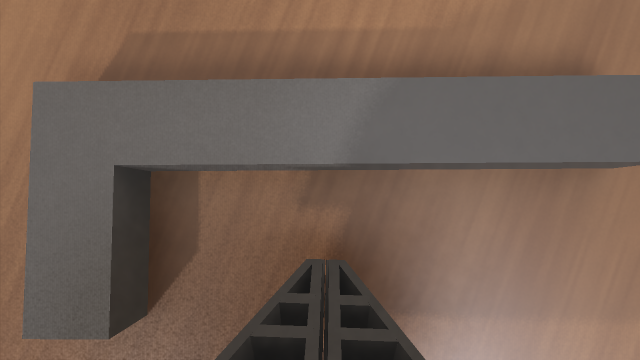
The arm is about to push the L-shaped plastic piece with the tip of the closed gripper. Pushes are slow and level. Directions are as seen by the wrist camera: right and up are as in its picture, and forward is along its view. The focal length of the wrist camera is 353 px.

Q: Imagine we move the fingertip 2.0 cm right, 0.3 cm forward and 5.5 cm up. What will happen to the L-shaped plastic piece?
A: It slides, and turns counterclockwise by about 20° (seen from above).

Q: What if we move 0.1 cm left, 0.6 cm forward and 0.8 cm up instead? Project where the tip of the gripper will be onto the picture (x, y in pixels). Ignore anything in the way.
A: (322, 235)

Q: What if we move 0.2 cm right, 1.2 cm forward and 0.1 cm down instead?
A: (330, 263)

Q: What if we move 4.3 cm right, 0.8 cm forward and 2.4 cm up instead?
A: (477, 176)
